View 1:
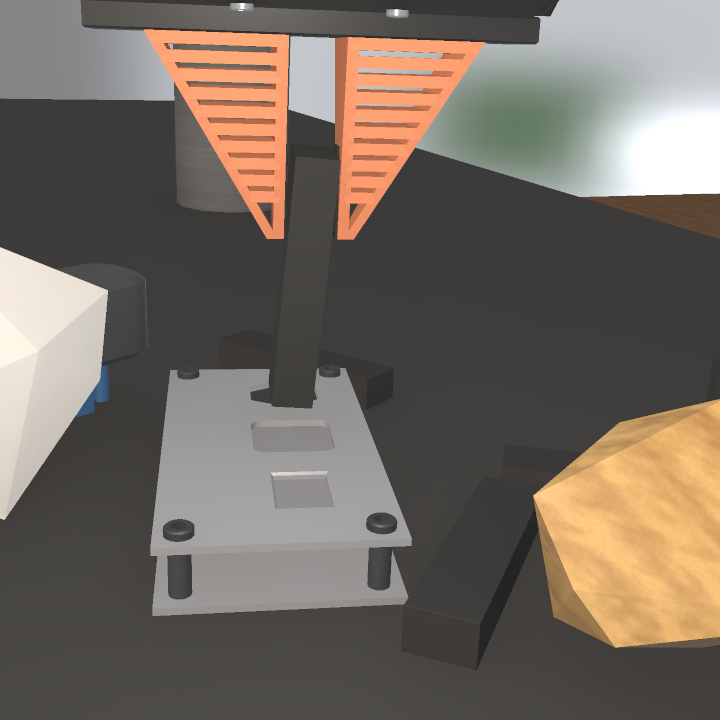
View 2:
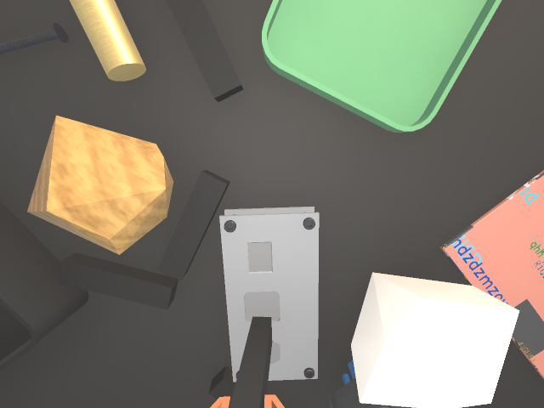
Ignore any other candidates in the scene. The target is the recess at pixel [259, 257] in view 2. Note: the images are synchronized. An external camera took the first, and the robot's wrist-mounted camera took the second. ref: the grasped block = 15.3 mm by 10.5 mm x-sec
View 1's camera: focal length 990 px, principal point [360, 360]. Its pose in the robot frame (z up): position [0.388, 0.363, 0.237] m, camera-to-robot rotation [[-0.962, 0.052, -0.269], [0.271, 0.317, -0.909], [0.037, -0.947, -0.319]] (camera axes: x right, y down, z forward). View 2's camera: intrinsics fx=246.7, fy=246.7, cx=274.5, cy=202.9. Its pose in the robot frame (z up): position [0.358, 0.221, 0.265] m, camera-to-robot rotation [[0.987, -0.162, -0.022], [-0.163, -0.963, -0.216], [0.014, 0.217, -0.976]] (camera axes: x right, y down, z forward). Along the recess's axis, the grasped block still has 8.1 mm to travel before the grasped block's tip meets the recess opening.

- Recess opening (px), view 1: [302, 489]
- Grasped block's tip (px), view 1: [289, 395]
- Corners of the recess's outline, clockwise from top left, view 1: [272, 473], [325, 472], [334, 505], [277, 507]
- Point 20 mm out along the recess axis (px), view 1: [304, 407]
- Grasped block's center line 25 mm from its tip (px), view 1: [299, 306]
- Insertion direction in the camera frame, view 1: [-0.04, 0.95, 0.32]
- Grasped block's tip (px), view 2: [262, 329]
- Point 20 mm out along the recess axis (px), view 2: [258, 275]
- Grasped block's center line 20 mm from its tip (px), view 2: [257, 356]
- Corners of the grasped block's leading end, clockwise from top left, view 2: [252, 316], [271, 316], [272, 341], [253, 341]
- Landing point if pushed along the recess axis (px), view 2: [263, 319]
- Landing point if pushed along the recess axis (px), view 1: [289, 423]

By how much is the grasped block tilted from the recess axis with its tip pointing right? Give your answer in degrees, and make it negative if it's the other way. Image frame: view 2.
5

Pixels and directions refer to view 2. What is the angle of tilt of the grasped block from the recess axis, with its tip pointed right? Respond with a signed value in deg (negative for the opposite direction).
5

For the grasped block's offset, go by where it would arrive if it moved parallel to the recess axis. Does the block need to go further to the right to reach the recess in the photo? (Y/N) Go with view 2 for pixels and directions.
N

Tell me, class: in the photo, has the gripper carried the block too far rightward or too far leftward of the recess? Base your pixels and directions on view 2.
It has carried it too far rightward.

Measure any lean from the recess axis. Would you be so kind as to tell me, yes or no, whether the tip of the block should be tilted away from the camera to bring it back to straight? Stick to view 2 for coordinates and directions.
No

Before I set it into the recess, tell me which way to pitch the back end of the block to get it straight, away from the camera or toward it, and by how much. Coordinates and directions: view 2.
Away from the camera by 4°

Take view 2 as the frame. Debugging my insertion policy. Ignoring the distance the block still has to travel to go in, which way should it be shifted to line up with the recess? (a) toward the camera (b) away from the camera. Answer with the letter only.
a

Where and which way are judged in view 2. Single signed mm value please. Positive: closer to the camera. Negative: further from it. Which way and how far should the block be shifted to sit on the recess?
39.2

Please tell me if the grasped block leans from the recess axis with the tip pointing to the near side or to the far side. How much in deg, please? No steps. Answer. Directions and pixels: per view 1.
4 degrees to the far side

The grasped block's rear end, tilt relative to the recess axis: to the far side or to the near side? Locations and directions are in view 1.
Near side
